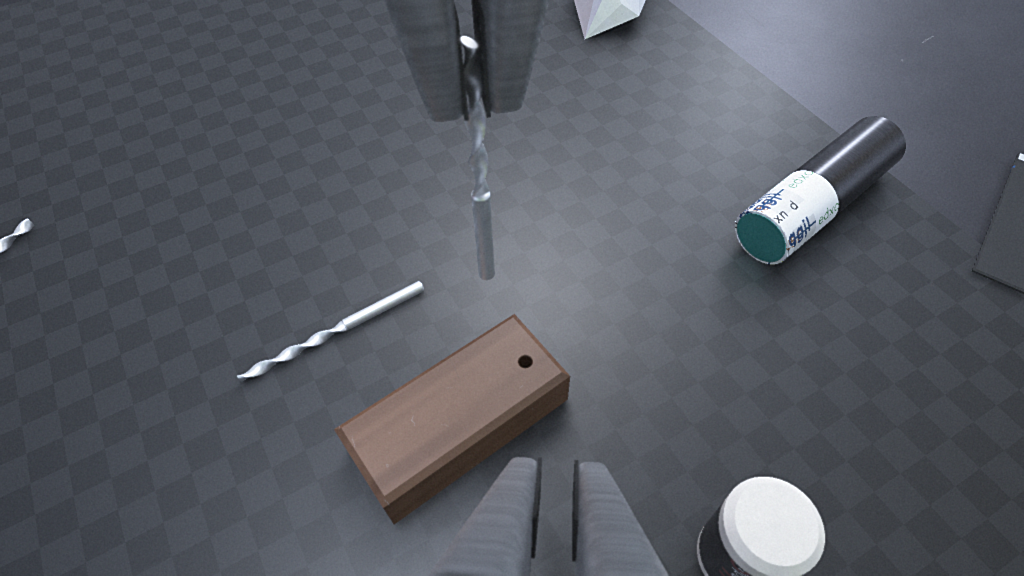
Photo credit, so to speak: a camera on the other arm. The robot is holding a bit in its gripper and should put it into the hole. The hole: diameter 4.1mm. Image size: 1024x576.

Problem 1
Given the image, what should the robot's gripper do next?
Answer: Shift the bit 9 mm to the right and 5 mm toward the viewer. Then guide it straight in.
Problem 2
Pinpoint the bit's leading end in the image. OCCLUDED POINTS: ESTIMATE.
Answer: [486, 274]
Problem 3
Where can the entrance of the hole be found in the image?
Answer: [525, 361]
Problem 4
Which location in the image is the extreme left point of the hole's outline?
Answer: [518, 362]
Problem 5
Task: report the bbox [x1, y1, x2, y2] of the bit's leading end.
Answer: [478, 268, 494, 281]
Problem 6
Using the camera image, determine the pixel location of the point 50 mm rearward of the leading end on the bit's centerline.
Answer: [474, 109]
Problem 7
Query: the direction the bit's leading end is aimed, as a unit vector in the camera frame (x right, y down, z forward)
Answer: [0.00, 0.56, 0.83]
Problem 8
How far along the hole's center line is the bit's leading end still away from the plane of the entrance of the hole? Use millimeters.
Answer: 37 mm
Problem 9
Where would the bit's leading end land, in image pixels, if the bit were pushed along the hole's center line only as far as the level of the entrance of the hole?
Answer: [494, 349]
